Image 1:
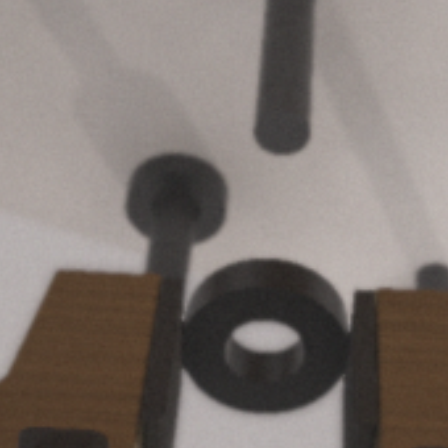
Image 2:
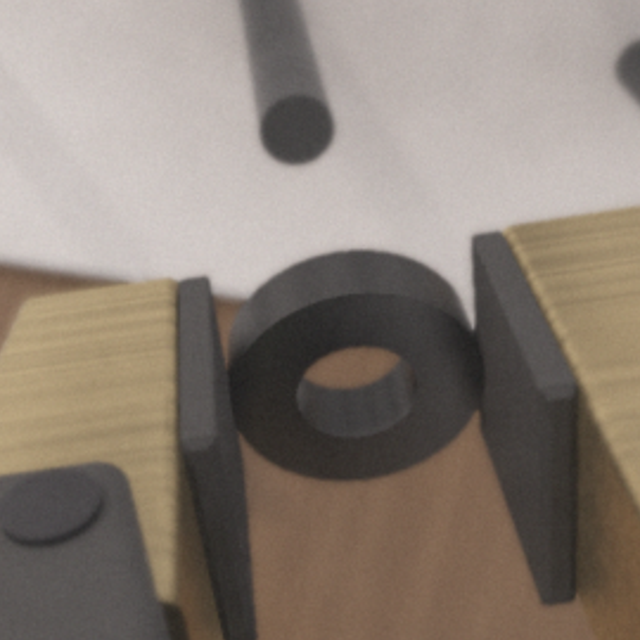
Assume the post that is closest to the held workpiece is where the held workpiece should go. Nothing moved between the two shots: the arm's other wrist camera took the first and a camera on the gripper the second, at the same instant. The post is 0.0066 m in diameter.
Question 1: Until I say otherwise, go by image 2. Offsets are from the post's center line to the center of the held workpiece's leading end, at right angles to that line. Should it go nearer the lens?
Yes
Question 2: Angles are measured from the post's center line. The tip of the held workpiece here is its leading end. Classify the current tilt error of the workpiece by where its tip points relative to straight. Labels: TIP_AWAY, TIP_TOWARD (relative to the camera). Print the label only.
TIP_TOWARD
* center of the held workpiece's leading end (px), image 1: x=266, y=321
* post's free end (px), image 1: x=282, y=133
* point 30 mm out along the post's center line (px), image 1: x=270, y=322
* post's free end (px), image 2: x=297, y=131
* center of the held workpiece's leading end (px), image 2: x=347, y=345
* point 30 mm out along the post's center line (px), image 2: x=337, y=315
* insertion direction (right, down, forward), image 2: [-0.02, -0.54, 0.84]
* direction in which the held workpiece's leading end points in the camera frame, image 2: [-0.03, -0.64, 0.77]
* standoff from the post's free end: 31.4 mm
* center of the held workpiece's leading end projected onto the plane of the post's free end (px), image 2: x=303, y=146
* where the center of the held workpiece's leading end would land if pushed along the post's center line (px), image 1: x=279, y=122
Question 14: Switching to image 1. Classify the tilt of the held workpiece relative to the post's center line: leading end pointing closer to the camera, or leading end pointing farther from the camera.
farther
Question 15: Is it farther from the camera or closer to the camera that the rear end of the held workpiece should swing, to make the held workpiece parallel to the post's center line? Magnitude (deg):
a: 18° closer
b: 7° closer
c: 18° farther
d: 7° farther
d
